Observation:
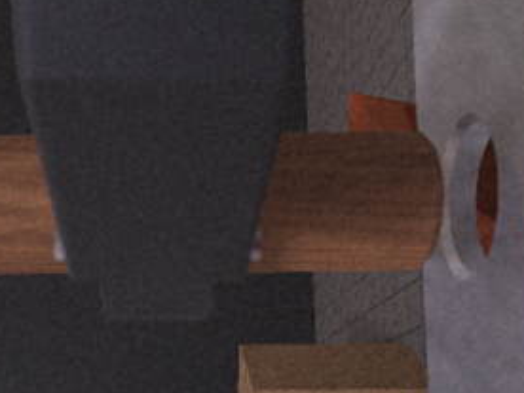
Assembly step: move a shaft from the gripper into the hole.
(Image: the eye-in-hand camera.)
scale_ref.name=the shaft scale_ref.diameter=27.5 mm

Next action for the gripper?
It's lined up and straight, so slide it straight in.
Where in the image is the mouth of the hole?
(465, 198)
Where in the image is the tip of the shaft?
(424, 201)
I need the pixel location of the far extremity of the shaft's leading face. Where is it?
(407, 201)
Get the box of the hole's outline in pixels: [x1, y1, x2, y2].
[441, 122, 494, 272]
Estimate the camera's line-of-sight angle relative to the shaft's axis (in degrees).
73.0°
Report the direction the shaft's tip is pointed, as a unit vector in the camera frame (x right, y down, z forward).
[1.00, -0.01, -0.02]
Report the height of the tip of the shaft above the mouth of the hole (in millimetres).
8.1 mm
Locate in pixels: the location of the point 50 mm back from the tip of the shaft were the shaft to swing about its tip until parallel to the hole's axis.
(171, 203)
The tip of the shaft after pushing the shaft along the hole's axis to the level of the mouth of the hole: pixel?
(465, 200)
